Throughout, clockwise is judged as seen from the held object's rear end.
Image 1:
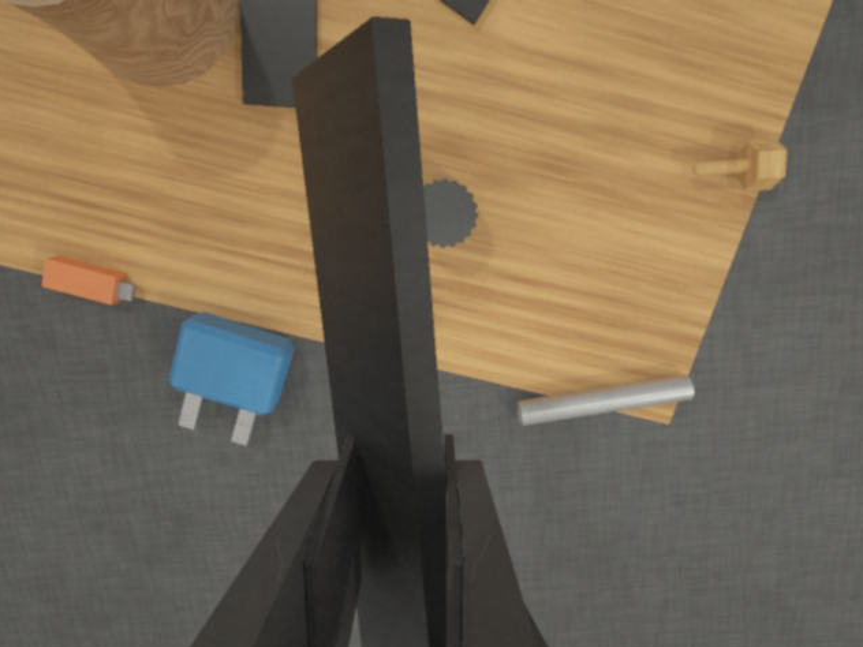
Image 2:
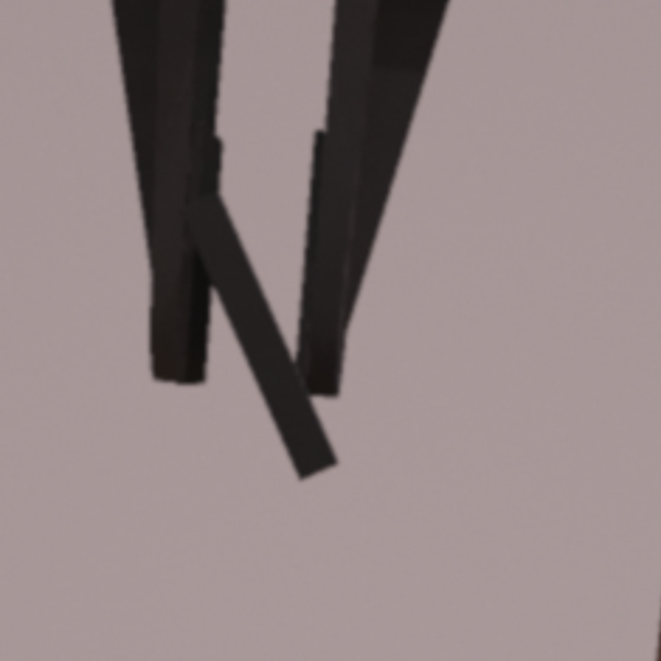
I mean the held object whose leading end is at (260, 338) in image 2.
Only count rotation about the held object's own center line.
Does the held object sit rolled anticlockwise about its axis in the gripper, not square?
no
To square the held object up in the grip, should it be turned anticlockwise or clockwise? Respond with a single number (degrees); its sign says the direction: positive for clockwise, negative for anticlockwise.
-29
